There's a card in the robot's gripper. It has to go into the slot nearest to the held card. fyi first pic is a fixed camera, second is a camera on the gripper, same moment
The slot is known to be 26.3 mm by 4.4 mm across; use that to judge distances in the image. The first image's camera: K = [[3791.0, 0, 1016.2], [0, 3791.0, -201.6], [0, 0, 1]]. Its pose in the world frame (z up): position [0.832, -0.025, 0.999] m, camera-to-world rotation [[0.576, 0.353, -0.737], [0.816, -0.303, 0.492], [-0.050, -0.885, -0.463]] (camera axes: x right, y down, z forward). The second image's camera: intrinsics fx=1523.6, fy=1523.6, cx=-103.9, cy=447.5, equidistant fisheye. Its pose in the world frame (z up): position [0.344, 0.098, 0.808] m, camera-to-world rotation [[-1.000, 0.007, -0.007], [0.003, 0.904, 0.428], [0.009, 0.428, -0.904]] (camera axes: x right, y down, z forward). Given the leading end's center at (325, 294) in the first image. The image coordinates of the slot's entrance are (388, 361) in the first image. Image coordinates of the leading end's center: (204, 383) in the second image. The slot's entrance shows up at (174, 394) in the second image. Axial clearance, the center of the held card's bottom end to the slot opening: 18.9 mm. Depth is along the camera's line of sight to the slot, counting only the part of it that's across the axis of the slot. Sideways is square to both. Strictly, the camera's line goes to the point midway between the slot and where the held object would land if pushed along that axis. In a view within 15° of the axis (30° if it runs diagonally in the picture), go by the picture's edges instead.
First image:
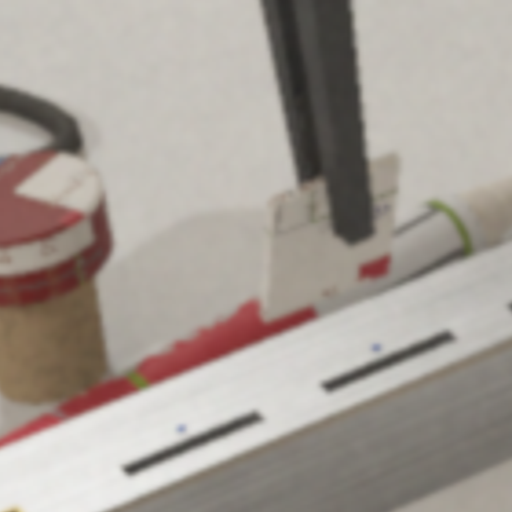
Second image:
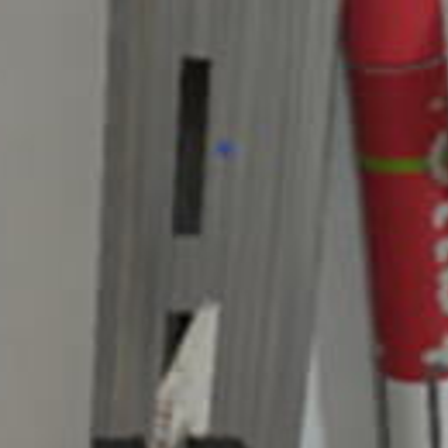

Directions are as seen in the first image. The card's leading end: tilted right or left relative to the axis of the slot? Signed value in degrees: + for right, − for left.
-8.7
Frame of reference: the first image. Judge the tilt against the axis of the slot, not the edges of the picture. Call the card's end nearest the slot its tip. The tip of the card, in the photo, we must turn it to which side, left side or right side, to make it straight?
right
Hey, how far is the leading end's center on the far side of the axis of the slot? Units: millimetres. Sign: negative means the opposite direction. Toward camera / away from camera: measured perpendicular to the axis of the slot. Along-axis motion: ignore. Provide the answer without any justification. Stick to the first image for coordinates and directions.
-3
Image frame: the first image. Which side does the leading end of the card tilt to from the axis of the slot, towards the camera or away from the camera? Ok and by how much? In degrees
18.9° away
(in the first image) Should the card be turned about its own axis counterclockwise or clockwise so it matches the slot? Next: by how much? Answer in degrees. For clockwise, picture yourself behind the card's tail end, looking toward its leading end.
0.0°
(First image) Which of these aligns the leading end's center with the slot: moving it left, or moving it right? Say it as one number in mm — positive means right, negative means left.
+9
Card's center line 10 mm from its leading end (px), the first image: (328, 258)
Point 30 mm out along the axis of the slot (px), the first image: (367, 222)
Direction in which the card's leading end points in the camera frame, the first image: [-0.18, 0.71, 0.68]
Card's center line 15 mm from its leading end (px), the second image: (185, 428)
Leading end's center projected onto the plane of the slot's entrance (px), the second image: (179, 333)
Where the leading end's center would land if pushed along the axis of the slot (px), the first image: (339, 381)
